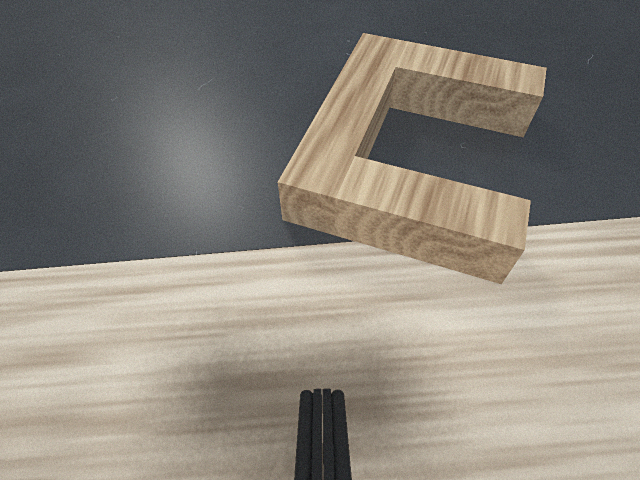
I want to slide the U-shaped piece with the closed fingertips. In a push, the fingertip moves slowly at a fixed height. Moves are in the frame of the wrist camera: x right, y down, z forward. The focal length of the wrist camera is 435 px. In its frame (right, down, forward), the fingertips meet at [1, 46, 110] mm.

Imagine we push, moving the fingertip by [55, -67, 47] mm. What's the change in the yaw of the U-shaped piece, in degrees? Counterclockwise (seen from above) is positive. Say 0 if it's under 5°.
21

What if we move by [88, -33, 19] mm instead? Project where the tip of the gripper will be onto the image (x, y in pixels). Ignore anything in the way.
[619, 285]

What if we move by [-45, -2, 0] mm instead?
[145, 416]

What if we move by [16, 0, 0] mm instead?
[386, 423]
